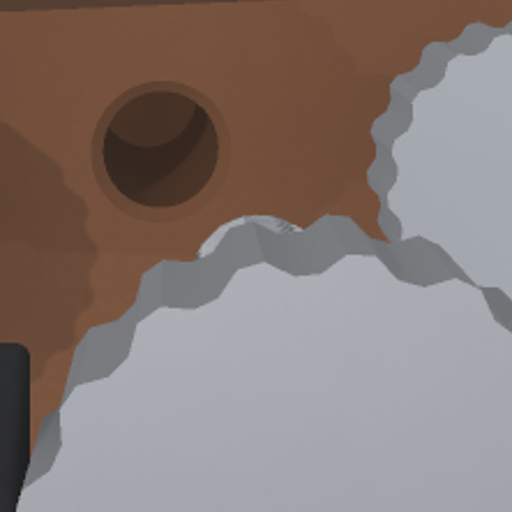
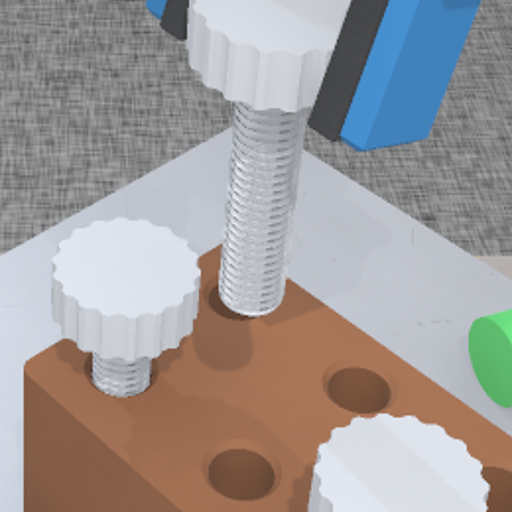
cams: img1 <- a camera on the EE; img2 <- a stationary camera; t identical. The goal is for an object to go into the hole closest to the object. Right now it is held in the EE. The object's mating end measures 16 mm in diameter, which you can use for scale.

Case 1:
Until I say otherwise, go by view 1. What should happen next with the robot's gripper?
Swing the object's back end 3.1 deg to the right and 3.3 deg toward the bottom of the picture, pivoting on its leading end. Move the object 8.7 mm to the left and 6.1 mm toward the top of the picture. Then push it straight in.
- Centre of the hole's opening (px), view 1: (161, 151)
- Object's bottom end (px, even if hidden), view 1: (257, 283)
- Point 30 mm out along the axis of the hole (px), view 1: (172, 193)
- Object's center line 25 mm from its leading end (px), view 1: (270, 333)
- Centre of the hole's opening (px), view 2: (241, 469)
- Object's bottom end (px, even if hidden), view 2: (250, 293)
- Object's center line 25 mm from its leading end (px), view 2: (258, 219)
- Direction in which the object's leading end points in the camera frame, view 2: [0.01, 0.77, 0.63]
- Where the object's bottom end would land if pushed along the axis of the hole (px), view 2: (235, 437)
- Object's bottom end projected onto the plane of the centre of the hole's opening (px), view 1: (221, 192)
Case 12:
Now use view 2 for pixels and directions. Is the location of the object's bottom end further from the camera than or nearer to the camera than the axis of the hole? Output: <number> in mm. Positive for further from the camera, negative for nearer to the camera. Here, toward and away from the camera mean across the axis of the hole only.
10.3
